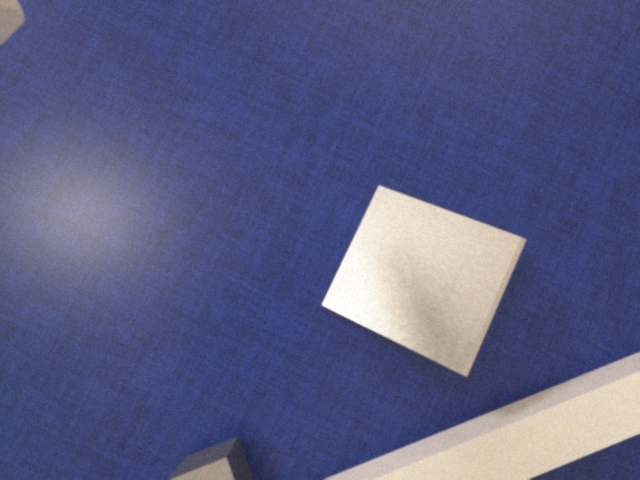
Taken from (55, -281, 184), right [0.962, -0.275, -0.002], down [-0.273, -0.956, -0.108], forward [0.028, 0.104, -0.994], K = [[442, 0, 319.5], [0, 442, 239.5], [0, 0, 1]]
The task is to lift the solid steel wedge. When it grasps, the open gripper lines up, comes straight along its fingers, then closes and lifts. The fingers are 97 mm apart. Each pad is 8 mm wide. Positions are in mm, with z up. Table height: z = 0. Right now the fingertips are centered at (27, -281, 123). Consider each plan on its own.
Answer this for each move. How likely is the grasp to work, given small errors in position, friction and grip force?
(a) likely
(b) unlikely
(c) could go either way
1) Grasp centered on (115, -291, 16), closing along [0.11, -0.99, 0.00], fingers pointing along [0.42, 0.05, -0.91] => b
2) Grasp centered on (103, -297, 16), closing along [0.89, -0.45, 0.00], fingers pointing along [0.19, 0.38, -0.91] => b
